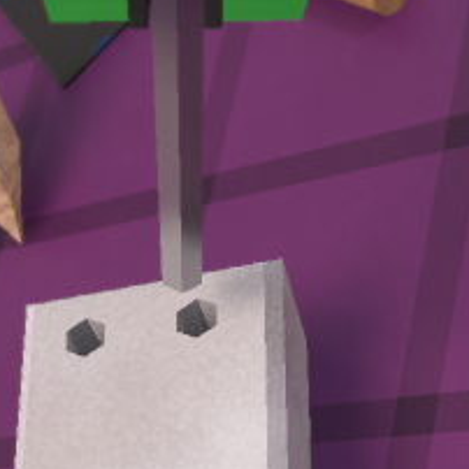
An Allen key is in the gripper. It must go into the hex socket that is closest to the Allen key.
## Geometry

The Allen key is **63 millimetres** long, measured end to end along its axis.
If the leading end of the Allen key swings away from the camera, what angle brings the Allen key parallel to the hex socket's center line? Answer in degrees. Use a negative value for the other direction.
-5
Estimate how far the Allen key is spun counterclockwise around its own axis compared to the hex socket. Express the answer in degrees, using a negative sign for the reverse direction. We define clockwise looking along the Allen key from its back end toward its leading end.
0
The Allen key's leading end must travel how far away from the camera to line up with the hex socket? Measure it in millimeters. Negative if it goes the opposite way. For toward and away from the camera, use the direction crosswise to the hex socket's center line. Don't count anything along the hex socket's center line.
-1
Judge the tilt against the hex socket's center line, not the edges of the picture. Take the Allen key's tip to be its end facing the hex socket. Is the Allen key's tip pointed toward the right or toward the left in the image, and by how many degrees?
Toward the left, 14°
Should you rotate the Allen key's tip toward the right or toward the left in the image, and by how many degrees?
Toward the right, 14°
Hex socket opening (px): (197, 318)
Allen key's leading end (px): (182, 276)
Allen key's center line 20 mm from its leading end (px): (179, 142)
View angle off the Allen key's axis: 40°
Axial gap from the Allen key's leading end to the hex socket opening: 7 mm
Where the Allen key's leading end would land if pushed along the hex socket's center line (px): (196, 312)
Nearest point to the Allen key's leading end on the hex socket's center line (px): (182, 282)
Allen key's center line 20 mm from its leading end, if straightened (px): (128, 147)
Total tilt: 15°
